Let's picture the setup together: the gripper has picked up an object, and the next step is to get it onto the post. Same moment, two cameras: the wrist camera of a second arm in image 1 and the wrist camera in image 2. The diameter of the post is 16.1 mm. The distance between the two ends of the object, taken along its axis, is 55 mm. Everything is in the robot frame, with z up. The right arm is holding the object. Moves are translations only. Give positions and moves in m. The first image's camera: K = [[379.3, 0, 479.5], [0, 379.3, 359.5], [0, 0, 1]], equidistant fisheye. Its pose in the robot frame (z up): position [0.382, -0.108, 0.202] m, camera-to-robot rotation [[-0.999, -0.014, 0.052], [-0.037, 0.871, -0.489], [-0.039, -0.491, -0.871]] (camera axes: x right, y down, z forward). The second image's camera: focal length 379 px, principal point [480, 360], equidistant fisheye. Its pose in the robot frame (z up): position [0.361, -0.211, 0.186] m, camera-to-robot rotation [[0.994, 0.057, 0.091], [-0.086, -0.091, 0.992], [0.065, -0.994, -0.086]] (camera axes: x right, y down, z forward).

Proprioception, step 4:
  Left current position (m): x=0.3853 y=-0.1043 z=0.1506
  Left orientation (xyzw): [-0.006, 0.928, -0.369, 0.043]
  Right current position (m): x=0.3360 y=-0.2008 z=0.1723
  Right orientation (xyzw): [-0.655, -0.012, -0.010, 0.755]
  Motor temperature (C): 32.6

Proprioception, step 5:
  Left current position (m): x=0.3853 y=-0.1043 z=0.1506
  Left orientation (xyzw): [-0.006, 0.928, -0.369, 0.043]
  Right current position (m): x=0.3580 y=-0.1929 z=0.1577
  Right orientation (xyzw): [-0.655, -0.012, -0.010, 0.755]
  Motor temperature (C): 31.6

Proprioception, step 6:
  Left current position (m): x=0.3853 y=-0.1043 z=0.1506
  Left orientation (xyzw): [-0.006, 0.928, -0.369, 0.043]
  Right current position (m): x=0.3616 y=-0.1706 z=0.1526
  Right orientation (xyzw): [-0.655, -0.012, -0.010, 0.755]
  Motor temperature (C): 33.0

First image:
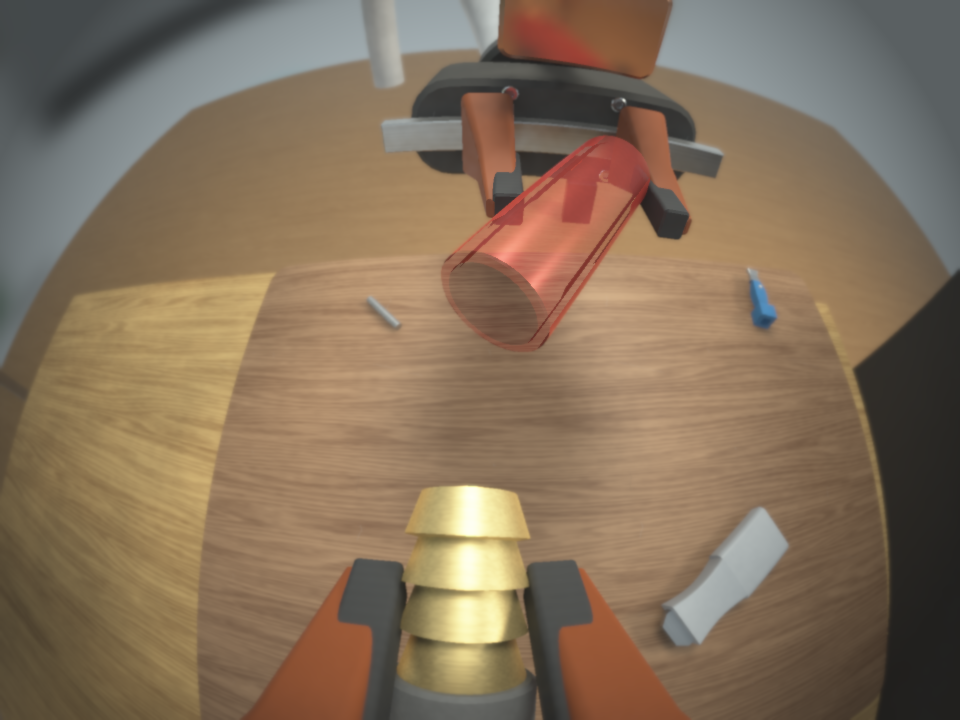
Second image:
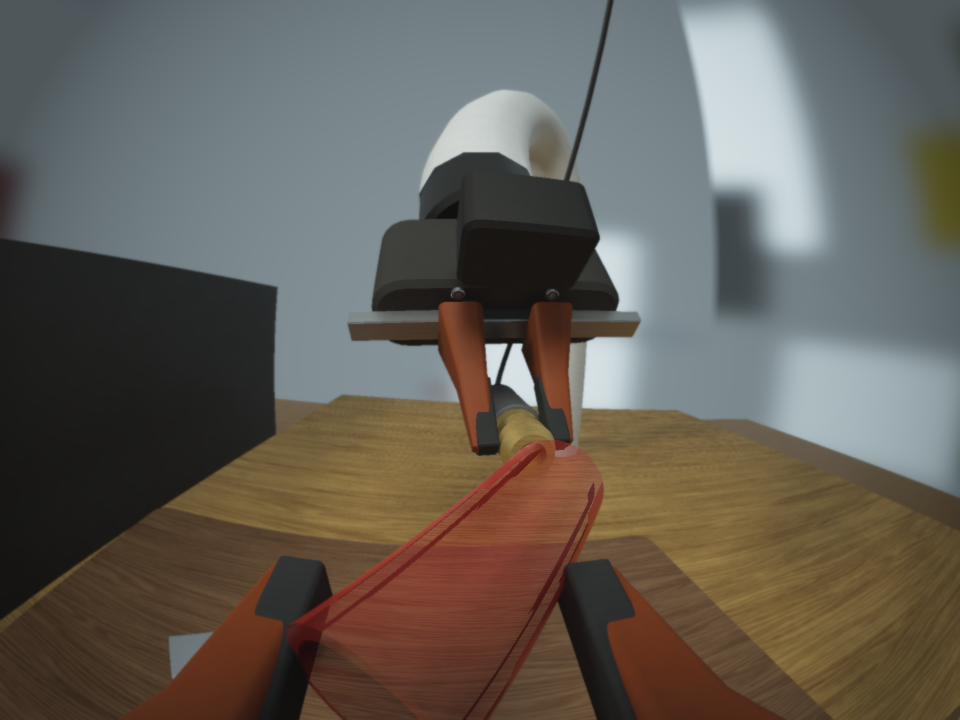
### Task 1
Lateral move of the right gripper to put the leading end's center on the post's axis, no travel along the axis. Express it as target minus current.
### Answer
x=0.0022 y=0.0000 z=-0.0032
